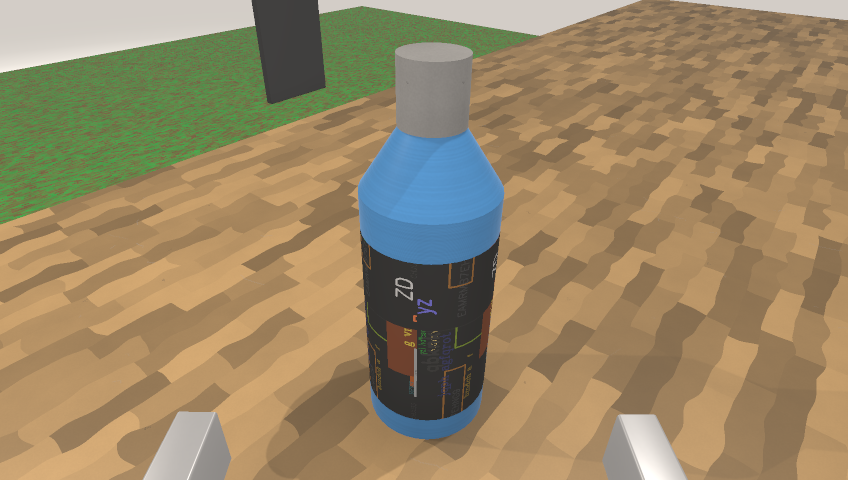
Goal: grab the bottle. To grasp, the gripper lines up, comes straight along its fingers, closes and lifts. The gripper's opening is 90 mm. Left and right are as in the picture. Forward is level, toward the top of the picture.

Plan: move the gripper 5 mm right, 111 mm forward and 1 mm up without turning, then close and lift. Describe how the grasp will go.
It's held firmly, and lifts cleanly.

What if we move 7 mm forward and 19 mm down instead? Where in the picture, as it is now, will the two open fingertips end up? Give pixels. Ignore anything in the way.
(246, 458) and (586, 460)

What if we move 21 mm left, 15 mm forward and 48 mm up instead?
(100, 228) and (537, 232)

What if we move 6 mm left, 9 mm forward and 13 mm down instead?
(222, 437) and (565, 439)
